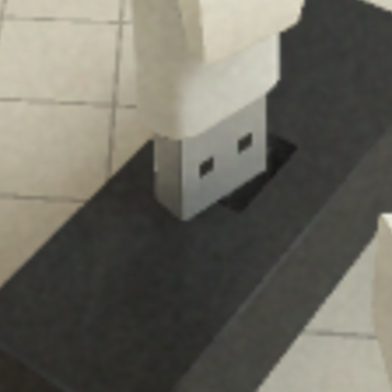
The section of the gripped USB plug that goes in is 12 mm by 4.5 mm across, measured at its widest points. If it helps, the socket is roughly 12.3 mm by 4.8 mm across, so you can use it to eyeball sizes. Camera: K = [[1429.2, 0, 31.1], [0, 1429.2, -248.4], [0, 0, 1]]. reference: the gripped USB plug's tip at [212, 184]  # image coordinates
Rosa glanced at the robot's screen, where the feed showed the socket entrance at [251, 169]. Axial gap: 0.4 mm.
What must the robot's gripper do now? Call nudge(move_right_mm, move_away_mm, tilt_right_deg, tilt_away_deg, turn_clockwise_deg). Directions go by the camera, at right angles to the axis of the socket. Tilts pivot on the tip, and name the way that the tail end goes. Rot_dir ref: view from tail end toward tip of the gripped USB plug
nudge(4.1, 3.1, 3, 0, -15)
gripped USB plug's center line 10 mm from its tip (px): [209, 111]
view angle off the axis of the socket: 46.2°
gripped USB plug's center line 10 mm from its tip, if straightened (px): [215, 112]
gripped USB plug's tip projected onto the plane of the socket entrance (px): [212, 187]
